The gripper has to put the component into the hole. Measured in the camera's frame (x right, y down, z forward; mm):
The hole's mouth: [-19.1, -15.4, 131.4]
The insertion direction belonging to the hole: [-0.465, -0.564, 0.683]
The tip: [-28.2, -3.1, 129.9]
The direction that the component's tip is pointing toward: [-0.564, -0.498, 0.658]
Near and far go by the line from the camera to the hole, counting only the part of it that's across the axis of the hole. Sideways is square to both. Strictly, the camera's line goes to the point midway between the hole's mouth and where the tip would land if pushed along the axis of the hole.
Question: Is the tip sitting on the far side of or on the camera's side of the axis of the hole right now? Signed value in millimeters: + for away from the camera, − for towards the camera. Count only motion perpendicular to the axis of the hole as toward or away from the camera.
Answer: 3.7
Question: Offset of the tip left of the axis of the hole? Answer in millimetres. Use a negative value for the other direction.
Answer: 14.4
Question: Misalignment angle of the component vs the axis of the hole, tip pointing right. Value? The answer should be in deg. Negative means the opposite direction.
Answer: -7.0
